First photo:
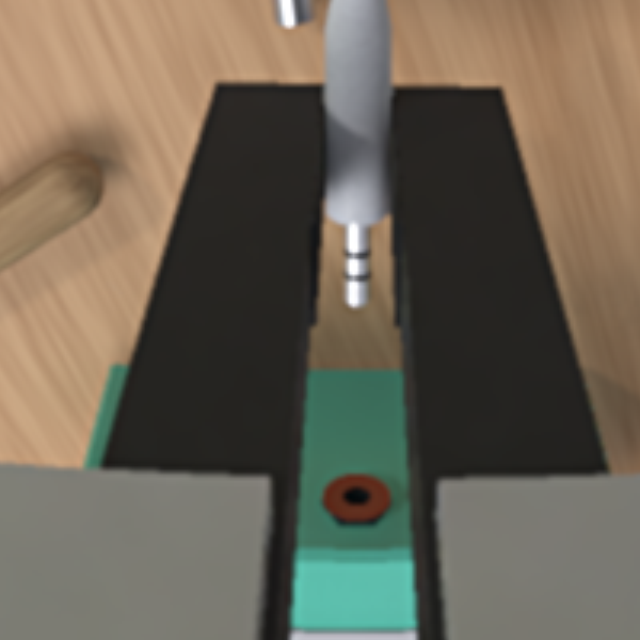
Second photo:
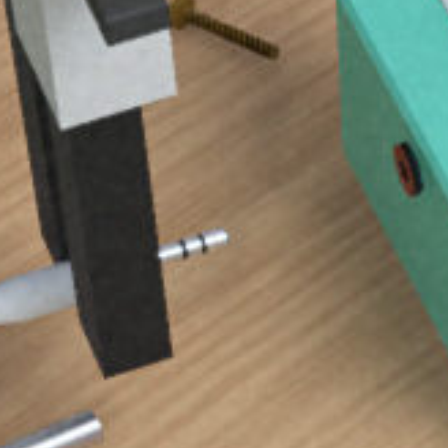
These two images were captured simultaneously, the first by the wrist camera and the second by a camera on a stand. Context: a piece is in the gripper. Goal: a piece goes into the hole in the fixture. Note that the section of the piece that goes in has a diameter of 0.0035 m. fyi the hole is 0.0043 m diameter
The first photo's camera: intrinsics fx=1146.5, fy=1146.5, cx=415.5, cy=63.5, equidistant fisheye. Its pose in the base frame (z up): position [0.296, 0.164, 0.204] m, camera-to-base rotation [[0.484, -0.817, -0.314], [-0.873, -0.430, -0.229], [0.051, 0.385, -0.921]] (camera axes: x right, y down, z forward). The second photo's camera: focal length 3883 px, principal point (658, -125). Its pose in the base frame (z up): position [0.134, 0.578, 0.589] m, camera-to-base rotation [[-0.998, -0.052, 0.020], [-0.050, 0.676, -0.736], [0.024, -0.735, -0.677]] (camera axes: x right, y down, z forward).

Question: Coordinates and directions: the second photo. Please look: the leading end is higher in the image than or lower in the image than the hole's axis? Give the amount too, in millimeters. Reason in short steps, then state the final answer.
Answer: Leading end at (226, 235), hole at (404, 170)
Gap along the axis ≈ 33.5 mm
Pushed straight in, it lands at (404, 181)
Its miss has a component of 10.5 px toward the bottom of the picture
Scale that way ≈ 5.62 px/mm
Offset = 10.5 / 5.62 = 1.9 mm
Answer: 1.9 mm lower

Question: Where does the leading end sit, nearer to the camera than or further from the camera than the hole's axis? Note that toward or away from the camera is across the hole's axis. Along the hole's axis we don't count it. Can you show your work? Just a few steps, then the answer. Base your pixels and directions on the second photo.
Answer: The second photo: leading end at (226, 235), hole at (404, 170)
The first photo: leading end at (357, 300), hole at (356, 496)
Let g be the gap along the axis, d the offset away from the second photo's camera, and s the offset downward in the second photo
s ≈ 1.9 mm
In the second photo it looks 33.0 mm out along the axis: 0.97 g + 0.23 d = 33.0
In the first photo it looks -0.2 mm across the axis (right is positive): 0.65 d - 0.76 s = -0.2
Solving: g = 33.6 mm, d = 1.9 mm
Answer: Further

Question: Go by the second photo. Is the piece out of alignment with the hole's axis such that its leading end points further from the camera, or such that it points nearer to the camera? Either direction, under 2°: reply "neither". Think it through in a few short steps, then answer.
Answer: If it were straight, the piece would be seen about 79° from end-on
It's seen about 78° from end-on
Its back end leans 79 - 78 = 1° nearer to the camera, so its leading end points further from the camera
Answer: neither
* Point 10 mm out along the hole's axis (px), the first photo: (357, 446)
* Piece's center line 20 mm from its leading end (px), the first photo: (357, 168)
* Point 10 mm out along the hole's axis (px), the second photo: (351, 186)
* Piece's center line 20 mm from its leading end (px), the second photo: (118, 268)
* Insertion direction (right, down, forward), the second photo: [0.91, -0.26, 0.32]
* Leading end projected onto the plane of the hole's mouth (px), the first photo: (355, 484)

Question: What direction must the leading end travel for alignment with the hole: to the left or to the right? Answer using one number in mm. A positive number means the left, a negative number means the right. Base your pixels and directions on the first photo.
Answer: -0.2

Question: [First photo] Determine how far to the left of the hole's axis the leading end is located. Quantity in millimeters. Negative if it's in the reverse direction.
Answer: 0.2
